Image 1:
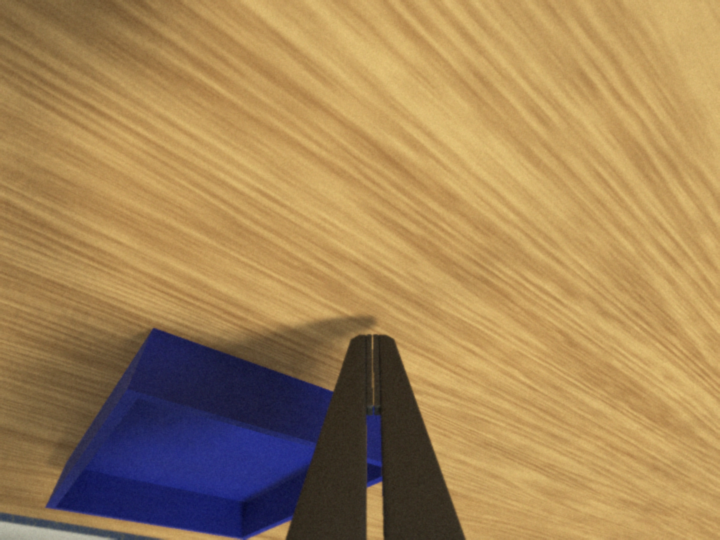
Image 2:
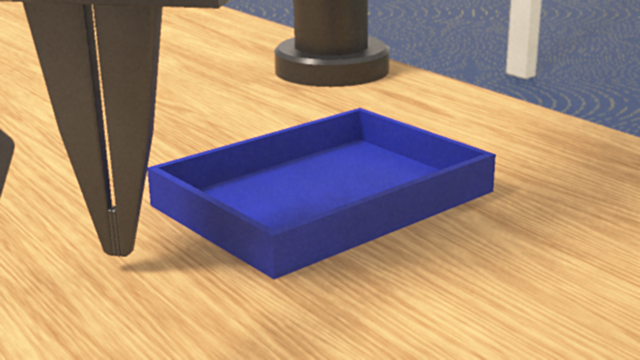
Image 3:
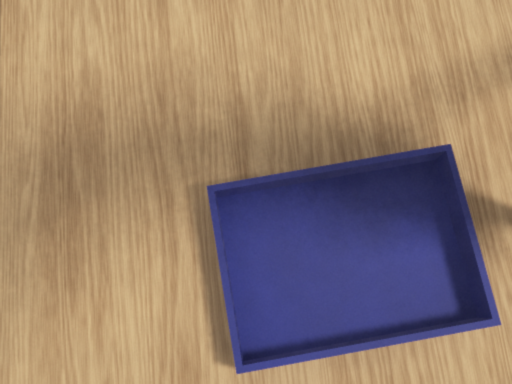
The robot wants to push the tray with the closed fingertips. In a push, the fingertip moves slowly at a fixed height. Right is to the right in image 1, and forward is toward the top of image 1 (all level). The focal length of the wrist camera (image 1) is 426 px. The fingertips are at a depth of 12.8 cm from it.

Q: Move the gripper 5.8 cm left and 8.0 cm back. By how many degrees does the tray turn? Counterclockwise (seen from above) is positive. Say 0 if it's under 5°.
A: 0
